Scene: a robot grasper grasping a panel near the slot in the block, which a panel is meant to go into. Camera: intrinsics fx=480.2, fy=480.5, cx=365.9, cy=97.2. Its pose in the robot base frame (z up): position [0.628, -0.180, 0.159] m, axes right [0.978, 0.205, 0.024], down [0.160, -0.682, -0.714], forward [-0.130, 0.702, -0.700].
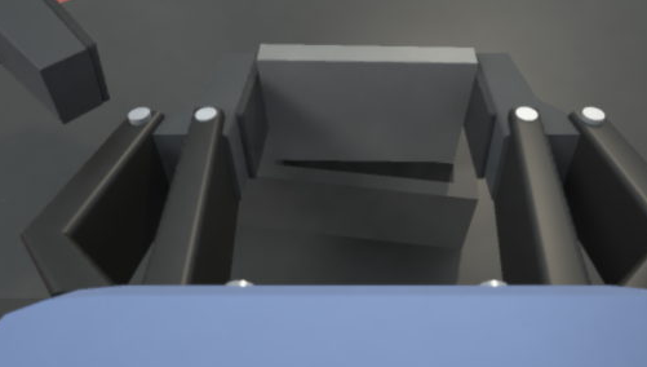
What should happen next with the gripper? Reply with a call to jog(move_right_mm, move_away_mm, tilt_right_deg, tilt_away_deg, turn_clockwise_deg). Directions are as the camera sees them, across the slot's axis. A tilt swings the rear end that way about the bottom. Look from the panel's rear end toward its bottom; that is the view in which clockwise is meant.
jog(0.2, -0.4, 0, 0, 6)
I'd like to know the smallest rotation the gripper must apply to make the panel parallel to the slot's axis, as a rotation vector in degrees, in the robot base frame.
[0, 0, 0]
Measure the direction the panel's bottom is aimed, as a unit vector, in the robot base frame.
[0.00, 0.00, -1.00]
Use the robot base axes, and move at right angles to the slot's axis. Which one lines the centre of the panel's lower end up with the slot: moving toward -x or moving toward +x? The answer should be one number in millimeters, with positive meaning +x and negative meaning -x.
+0.2
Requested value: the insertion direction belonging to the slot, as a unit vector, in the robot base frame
[0.00, 0.00, -1.00]
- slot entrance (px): (364, 164)
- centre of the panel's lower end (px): (364, 153)
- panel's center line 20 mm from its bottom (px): (365, 110)
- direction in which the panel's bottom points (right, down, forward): [-0.02, 0.71, 0.70]
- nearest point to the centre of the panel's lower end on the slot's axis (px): (364, 154)
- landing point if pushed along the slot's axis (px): (364, 163)
